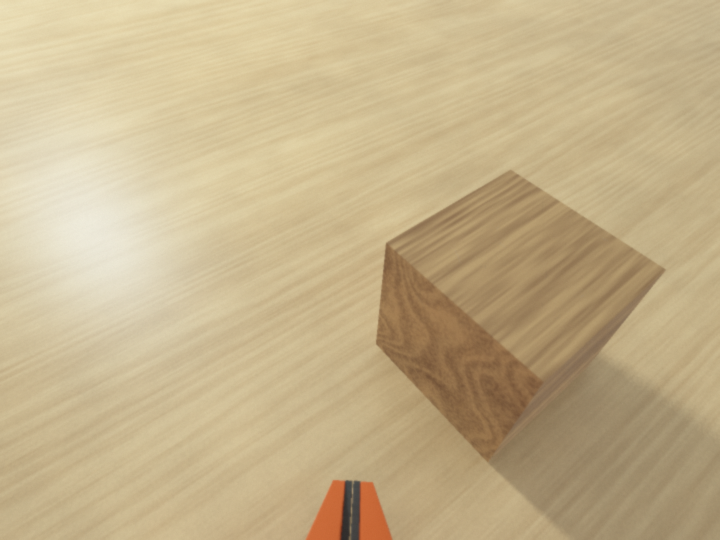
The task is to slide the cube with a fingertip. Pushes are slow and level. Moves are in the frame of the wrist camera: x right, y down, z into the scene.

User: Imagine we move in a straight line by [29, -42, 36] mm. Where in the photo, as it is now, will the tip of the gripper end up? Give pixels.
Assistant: [441, 312]

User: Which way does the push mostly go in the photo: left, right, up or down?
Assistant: up

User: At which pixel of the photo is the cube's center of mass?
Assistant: [499, 312]

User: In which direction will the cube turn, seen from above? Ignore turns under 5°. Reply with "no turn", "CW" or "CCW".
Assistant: CW
